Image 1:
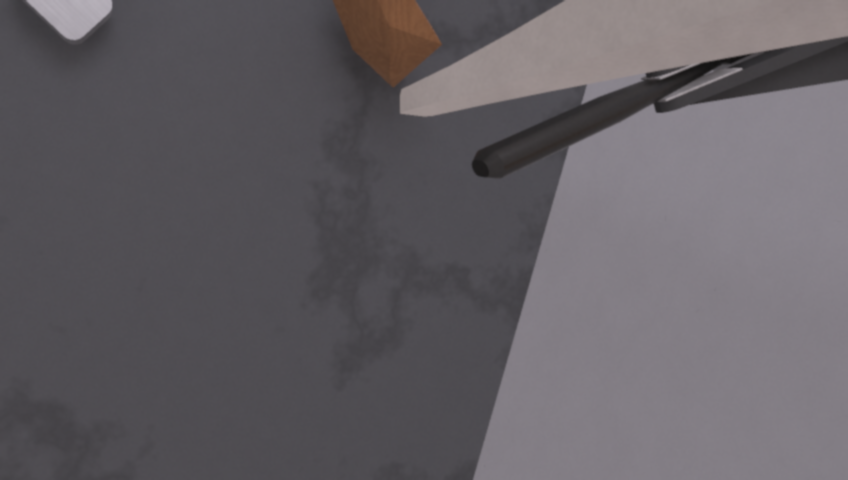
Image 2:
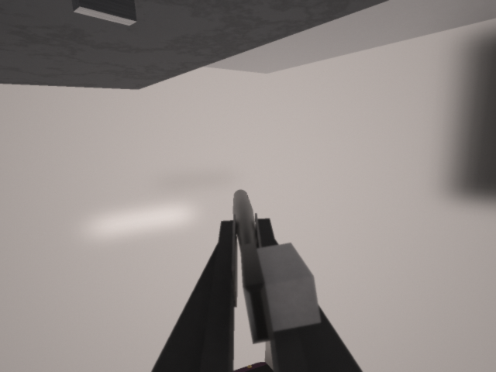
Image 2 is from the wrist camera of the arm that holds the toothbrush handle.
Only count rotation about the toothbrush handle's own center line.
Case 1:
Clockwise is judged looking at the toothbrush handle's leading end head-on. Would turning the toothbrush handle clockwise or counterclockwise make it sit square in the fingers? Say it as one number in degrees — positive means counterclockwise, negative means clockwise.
7
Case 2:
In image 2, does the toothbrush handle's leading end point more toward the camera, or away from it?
away
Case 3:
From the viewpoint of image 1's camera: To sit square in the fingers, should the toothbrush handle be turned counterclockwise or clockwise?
counterclockwise
